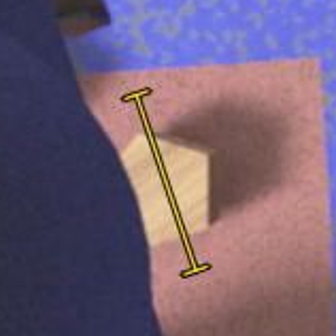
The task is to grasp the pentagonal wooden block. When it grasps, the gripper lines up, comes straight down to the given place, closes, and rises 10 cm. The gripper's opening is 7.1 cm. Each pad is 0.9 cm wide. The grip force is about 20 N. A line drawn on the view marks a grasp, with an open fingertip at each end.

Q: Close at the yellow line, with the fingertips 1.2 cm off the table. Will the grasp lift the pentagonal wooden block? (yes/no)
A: yes
